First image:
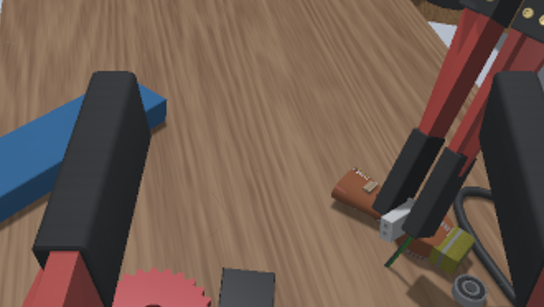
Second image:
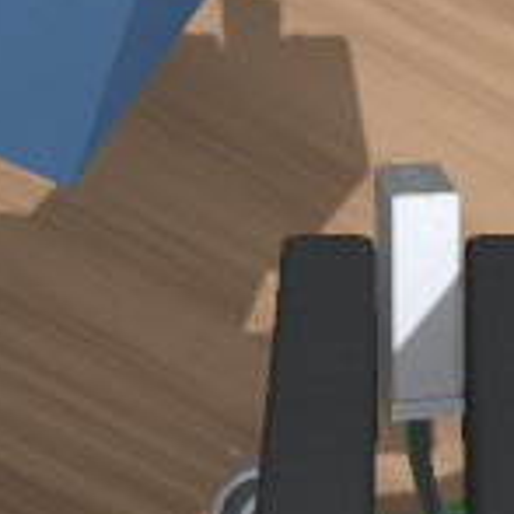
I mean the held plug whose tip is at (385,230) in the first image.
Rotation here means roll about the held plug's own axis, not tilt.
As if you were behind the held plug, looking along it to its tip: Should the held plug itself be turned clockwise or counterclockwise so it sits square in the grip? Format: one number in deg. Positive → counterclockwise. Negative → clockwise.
10

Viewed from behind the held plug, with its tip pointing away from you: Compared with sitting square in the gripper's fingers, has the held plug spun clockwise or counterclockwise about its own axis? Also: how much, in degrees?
10° clockwise

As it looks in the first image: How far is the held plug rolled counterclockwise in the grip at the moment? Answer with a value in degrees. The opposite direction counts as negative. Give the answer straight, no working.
10
